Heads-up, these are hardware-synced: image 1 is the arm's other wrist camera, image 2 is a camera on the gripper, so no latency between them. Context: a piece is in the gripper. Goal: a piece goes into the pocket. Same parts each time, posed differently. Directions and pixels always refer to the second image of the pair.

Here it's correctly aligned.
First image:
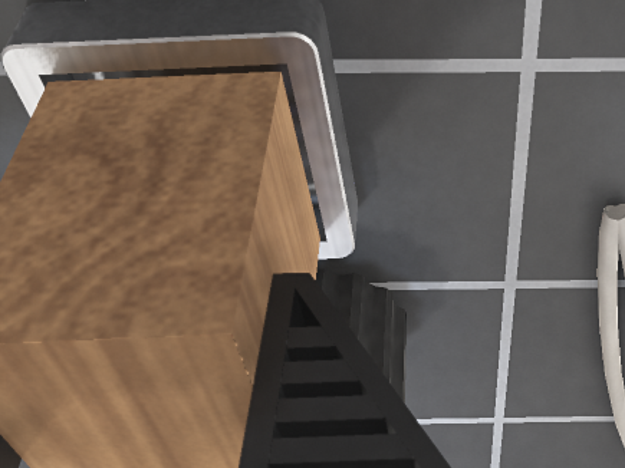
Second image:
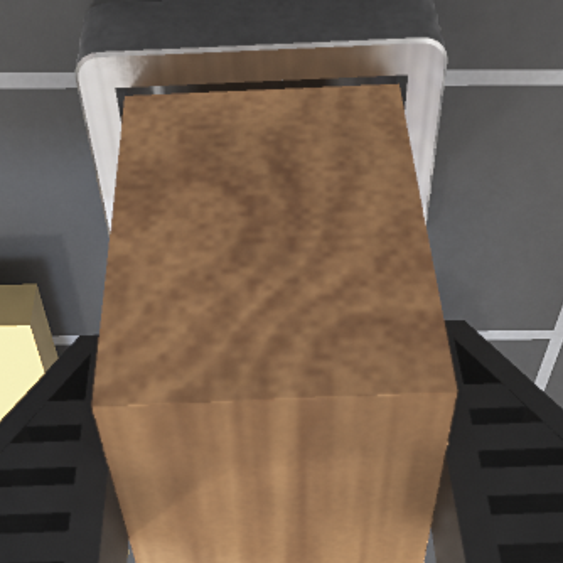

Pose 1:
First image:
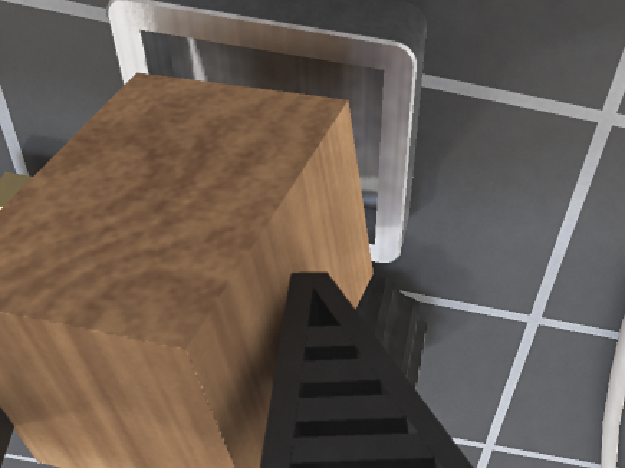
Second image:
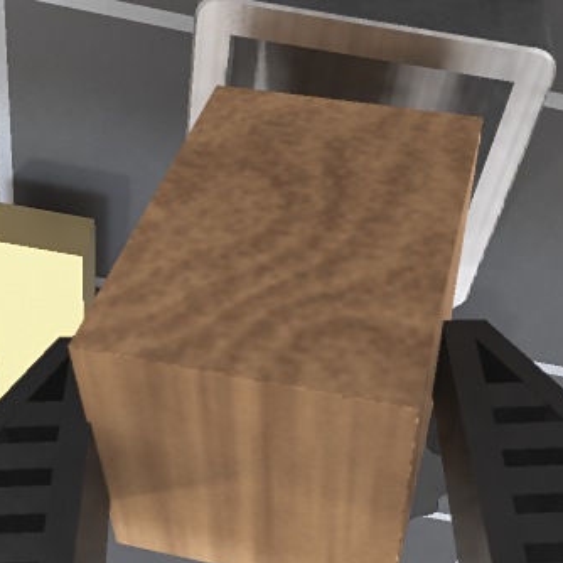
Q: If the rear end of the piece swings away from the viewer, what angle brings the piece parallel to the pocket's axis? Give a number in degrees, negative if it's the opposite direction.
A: 1.7
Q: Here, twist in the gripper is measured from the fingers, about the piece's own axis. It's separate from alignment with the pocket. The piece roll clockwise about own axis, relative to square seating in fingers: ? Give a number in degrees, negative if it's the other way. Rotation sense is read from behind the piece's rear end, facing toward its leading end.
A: 0.6
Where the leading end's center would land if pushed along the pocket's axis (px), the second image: (343, 188)

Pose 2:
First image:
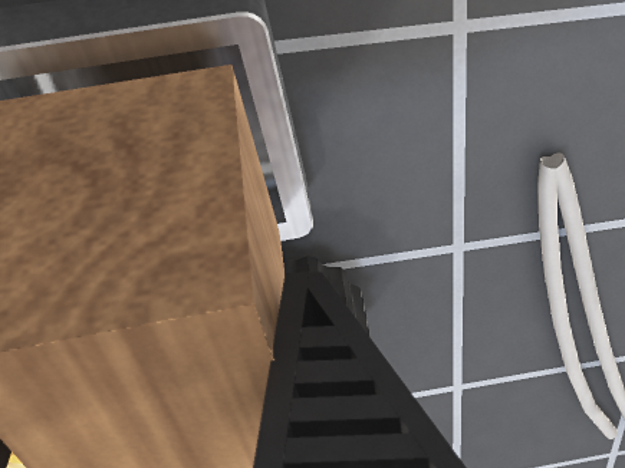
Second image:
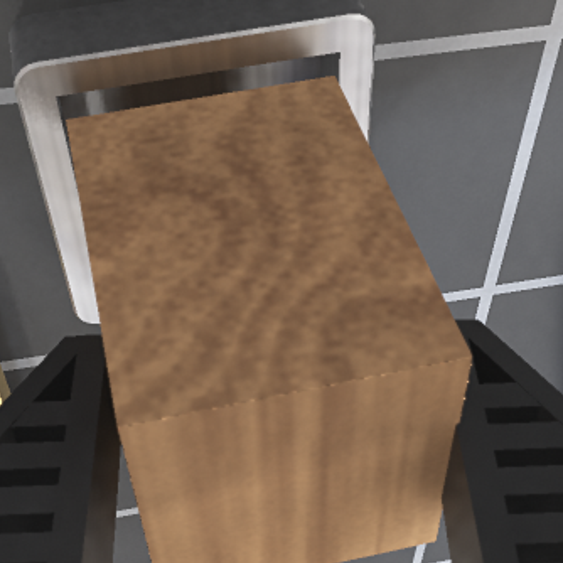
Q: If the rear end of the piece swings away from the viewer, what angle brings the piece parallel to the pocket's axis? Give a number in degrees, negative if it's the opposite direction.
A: 0.4
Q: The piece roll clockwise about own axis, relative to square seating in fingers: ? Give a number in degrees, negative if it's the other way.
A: -0.1
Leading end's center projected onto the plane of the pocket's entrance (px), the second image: (208, 190)

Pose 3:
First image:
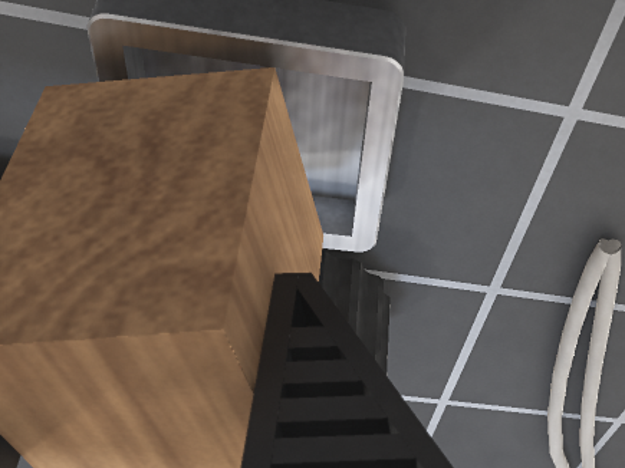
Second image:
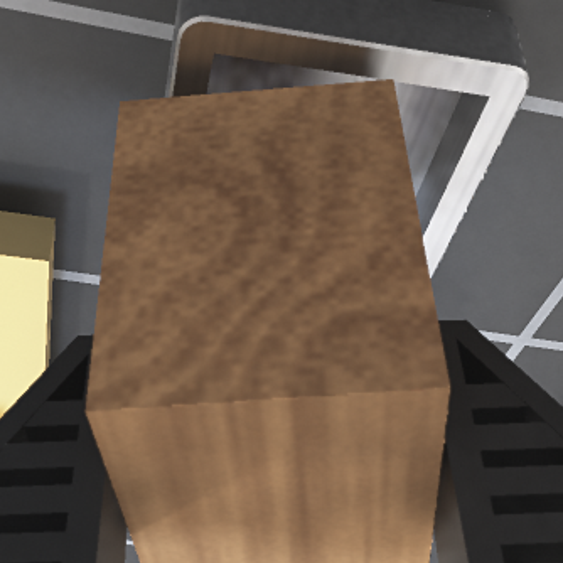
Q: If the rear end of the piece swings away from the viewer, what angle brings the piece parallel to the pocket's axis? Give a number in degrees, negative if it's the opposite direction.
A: 4.4
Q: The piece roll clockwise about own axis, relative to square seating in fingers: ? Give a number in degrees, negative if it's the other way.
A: -2.5
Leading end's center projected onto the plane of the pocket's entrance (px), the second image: (265, 173)

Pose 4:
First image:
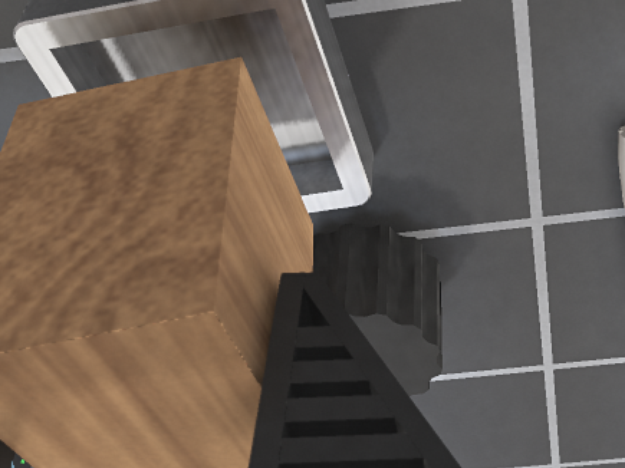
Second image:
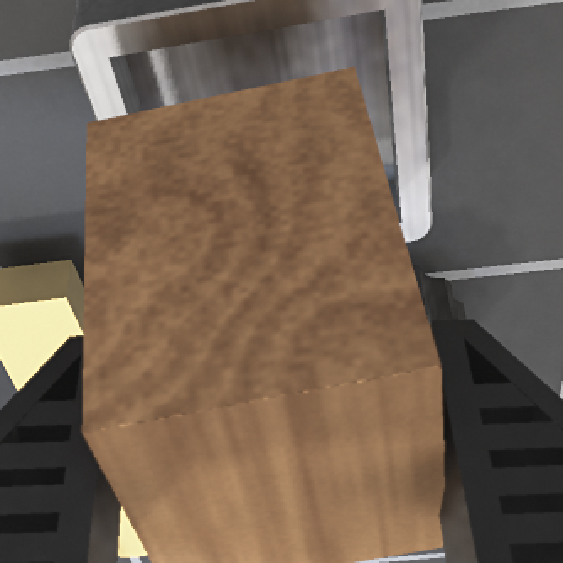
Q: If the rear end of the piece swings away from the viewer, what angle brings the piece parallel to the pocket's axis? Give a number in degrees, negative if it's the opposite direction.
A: 0.8
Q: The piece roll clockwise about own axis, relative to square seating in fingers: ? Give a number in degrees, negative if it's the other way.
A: -7.6
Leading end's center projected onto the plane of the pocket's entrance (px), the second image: (243, 154)

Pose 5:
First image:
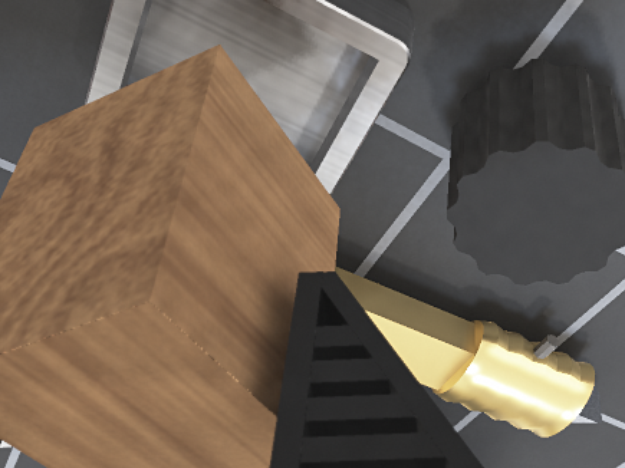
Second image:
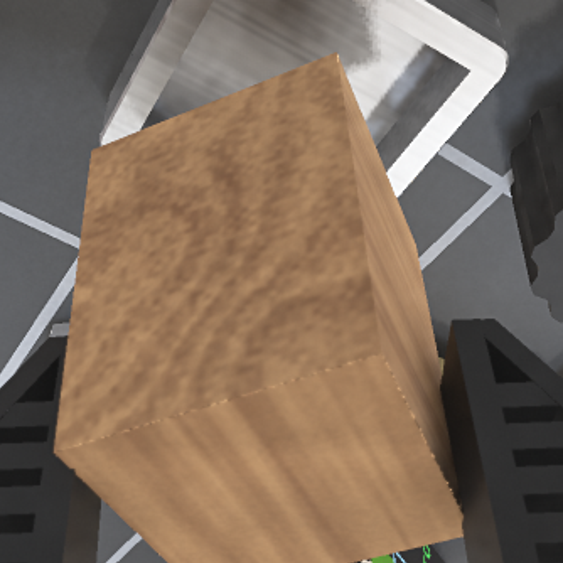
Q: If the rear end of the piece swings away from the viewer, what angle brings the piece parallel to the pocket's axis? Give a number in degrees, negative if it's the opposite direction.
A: -0.7
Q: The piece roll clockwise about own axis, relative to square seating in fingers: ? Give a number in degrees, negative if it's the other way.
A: -21.3
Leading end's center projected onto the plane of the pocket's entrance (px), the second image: (266, 126)
